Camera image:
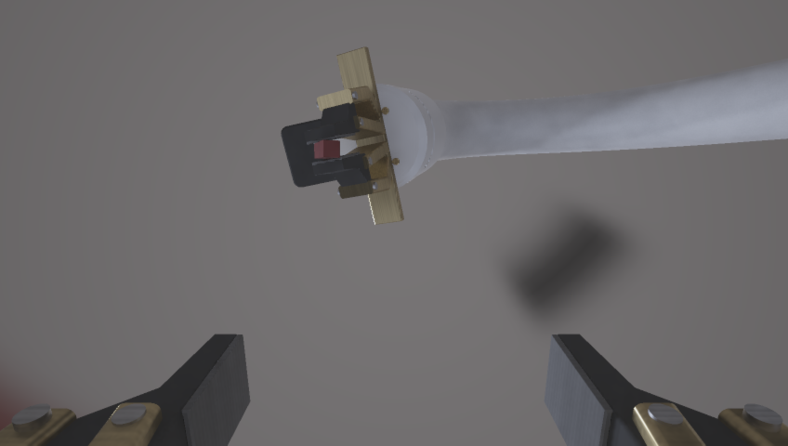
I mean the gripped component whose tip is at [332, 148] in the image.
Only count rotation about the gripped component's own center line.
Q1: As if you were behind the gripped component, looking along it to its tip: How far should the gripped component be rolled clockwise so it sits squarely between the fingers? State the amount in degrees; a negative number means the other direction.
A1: +14

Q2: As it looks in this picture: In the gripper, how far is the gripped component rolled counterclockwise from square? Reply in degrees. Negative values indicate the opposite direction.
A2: -14

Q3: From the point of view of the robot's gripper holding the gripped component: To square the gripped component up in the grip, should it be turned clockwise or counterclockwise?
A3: Clockwise
